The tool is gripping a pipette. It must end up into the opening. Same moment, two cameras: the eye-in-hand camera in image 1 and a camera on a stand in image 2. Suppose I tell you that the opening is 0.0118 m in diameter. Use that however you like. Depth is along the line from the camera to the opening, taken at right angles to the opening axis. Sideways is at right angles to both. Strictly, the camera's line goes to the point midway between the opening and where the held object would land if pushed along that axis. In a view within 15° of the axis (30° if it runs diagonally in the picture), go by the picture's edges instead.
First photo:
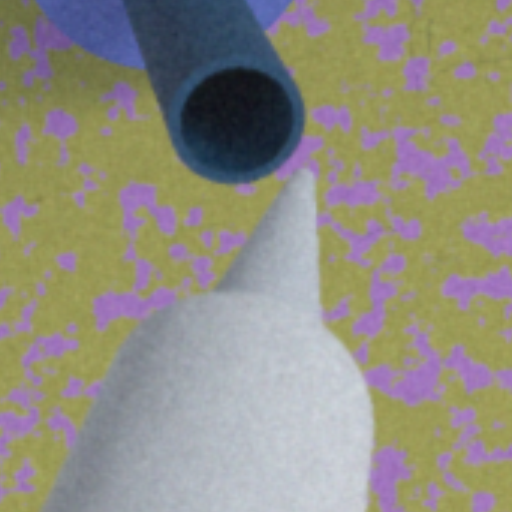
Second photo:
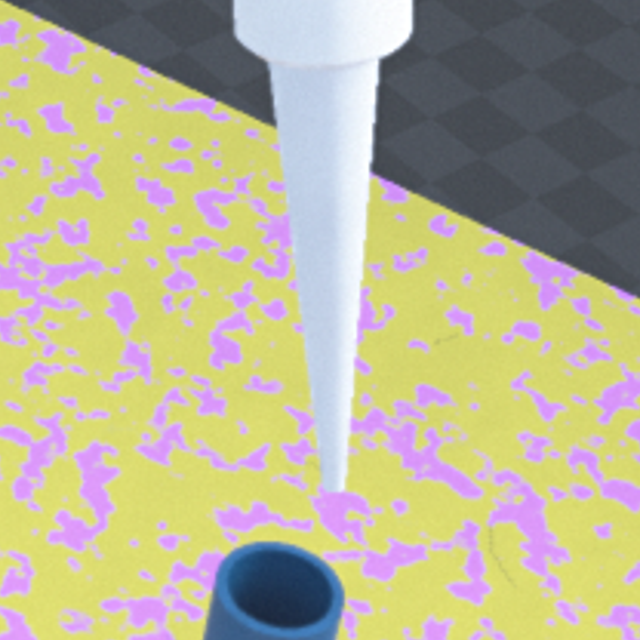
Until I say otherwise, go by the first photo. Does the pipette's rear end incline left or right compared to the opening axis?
left
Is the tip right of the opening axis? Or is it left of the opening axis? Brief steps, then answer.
Tip at (302, 179), opening at (236, 120)
Gap along the axis ≈ 18.4 mm
Pushed straight in, it lands at (269, 116)
Its miss has a component of 31.1 px right
Scale that way ≈ 9.72 px/mm
Offset = 31.1 / 9.72 = 3.2 mm
=> right
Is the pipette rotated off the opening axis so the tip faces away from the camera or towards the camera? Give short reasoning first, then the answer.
Tip at (302, 179)
50 mm back along its center line: (243, 387)
If it were straight, that would be at (440, 444)
The difference has a component of 117.9 px towards the camera
At about 12.97 px/mm, that's 117.9 / 12.97 = 9.1 mm
Its rear end leans asin(9.1 / 50) = 10° that way, so its tip points away from the camera
=> away
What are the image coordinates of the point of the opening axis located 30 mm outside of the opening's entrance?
(288, 231)
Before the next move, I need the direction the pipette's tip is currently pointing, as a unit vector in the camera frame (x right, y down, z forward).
[0.27, -0.27, 0.92]
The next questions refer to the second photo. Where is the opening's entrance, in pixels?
(279, 588)
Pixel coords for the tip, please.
(333, 487)
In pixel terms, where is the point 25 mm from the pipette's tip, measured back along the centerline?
(328, 285)
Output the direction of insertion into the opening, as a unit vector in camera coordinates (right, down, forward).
[-0.03, 0.80, 0.60]
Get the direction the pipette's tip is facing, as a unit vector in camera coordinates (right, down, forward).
[0.11, 0.92, 0.39]
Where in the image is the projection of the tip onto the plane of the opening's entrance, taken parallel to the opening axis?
(307, 603)
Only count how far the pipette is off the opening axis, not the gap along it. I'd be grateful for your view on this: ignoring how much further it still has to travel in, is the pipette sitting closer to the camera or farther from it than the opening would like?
closer
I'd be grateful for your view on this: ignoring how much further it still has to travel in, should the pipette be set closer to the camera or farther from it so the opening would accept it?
farther
